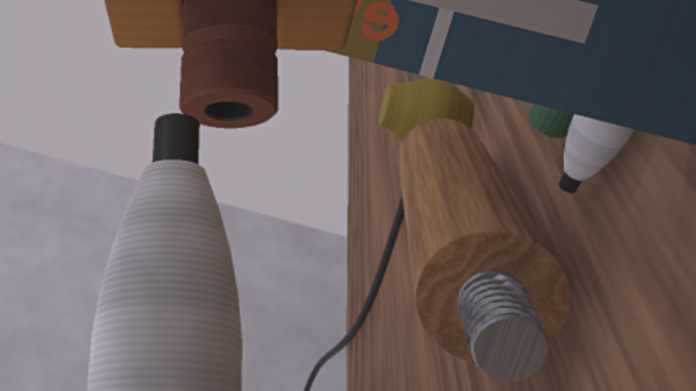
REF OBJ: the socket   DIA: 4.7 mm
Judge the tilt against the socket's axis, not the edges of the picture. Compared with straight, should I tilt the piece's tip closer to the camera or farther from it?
Closer to the camera.

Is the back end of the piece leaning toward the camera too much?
Yes

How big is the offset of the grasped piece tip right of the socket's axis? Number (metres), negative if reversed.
-0.0049

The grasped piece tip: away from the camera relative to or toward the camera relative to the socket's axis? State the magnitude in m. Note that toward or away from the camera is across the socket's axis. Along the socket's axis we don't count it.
Toward, 0.0081 m

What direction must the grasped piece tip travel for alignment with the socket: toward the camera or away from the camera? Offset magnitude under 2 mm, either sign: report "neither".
Away

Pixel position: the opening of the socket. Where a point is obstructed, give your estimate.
(228, 111)

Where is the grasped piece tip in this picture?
(177, 122)

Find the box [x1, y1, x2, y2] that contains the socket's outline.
[206, 102, 251, 120]

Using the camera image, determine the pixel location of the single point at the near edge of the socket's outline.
(229, 102)

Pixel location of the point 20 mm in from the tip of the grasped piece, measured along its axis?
(166, 355)

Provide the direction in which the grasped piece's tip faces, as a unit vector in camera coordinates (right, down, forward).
[0.02, -0.86, 0.50]

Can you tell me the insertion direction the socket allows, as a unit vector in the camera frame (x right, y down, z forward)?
[0.02, -0.88, 0.47]

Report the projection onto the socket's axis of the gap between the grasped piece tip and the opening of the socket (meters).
0.0046 m

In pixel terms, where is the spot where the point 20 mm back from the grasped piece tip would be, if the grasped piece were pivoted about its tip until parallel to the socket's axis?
(167, 357)

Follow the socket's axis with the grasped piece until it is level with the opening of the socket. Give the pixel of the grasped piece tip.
(179, 76)

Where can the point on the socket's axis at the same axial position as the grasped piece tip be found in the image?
(228, 154)
